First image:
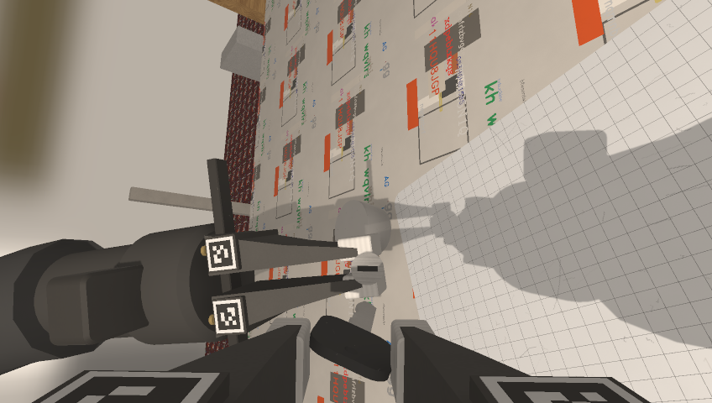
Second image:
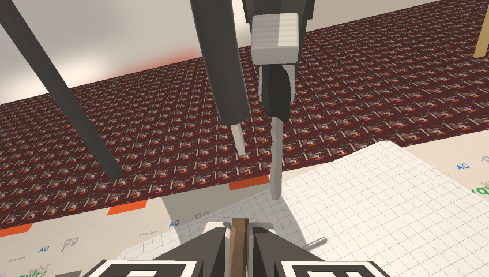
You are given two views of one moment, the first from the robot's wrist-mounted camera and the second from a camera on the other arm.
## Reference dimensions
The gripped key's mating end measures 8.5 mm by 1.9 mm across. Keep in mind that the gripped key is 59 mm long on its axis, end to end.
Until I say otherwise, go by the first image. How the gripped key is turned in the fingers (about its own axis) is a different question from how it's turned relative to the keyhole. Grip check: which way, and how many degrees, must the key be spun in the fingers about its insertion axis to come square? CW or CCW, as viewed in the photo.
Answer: CCW 21.6°
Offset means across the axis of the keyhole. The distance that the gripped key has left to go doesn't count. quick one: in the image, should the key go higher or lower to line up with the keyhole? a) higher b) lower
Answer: a
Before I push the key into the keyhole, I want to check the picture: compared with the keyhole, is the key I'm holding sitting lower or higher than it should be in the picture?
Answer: lower
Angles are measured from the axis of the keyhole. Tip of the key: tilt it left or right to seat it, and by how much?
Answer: Left by 5.3°
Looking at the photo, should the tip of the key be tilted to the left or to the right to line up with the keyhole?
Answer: To the left.
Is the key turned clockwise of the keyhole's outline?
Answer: Yes.
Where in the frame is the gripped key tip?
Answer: (366, 304)
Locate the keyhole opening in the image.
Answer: (367, 268)
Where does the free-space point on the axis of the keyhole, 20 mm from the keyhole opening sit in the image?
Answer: (367, 277)
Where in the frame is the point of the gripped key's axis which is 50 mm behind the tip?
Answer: (350, 350)
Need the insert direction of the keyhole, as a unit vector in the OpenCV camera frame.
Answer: [0.03, 0.01, 1.00]
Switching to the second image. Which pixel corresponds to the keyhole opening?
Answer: (240, 218)
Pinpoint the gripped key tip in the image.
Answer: (275, 200)
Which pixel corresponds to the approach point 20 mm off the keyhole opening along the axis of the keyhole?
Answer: (243, 168)
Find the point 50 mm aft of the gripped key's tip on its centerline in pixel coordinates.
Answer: (277, 83)
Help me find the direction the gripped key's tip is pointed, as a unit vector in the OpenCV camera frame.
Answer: [-0.04, 0.98, -0.20]
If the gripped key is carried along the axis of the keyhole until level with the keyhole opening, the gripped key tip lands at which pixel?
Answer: (274, 219)
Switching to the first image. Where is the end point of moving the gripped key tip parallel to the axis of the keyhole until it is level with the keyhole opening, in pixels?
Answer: (366, 299)
